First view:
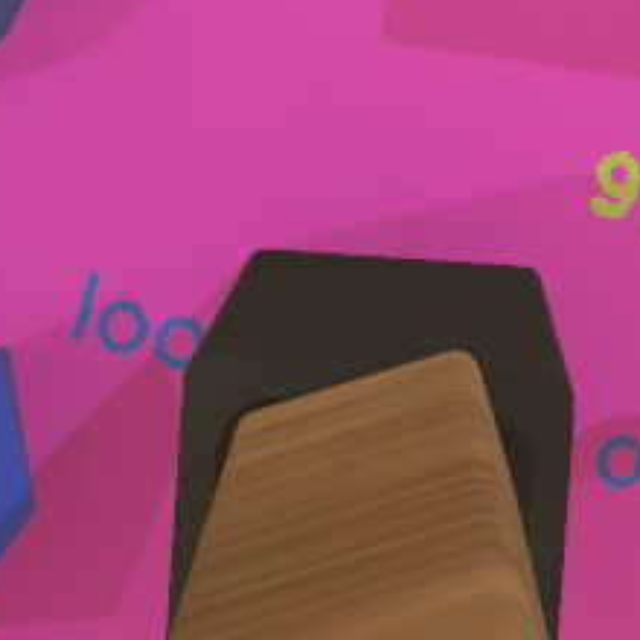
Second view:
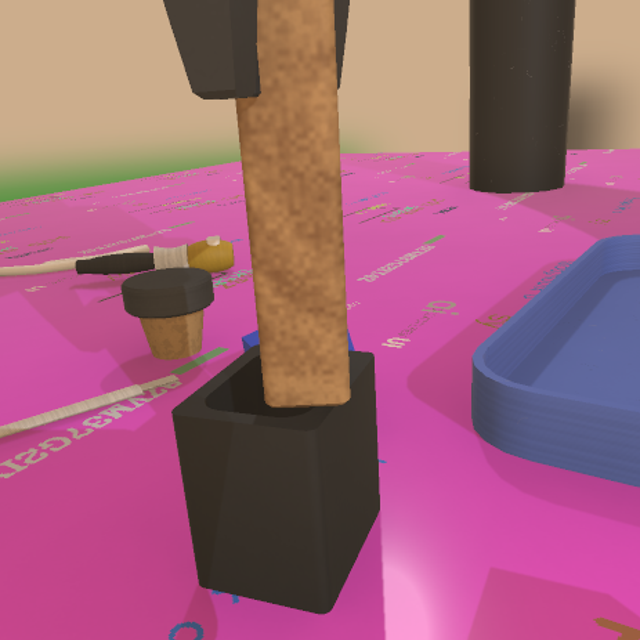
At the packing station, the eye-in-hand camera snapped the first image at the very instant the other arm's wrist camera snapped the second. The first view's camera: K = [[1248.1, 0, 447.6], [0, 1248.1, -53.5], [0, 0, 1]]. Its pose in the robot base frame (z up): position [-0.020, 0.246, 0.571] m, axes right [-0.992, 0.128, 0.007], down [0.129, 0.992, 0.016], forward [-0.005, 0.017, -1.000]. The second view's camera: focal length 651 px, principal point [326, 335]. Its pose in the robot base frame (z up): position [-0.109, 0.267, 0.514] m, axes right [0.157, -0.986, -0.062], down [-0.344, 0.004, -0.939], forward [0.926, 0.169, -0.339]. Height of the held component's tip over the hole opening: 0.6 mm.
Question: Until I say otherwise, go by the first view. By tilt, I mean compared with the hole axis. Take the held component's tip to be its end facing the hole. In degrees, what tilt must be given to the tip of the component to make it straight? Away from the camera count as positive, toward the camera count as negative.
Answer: -2°
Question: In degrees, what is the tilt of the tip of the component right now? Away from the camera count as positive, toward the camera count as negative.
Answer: +2°
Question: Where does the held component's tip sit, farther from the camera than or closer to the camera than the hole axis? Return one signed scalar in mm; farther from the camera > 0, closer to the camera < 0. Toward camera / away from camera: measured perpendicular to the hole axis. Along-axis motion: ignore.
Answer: -5
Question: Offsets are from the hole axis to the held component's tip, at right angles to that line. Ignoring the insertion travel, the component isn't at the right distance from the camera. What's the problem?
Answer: It's too close to the camera.
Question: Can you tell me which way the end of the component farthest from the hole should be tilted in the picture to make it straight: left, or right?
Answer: Left
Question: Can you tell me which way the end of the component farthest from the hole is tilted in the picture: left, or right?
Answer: Right
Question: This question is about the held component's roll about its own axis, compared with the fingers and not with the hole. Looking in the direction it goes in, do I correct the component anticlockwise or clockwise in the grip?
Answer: clockwise
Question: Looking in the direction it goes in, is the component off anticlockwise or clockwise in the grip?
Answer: anticlockwise
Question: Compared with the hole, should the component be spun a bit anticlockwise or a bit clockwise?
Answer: clockwise
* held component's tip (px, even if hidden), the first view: [374, 458]
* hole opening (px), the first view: [370, 520]
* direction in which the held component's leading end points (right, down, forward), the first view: [-0.05, 0.01, 1.00]
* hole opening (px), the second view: [280, 380]
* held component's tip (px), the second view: [309, 380]
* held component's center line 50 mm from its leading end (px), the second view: [287, 63]
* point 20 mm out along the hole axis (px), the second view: [270, 268]
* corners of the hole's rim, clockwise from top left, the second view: [193, 407], [263, 349], [356, 357], [303, 420]
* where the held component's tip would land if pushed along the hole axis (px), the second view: [309, 383]
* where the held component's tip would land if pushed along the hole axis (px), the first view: [375, 454]
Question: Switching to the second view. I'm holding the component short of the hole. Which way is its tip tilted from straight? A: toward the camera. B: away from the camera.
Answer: B
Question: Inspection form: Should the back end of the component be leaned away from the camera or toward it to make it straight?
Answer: The back end should be leaned 3° away from the camera.
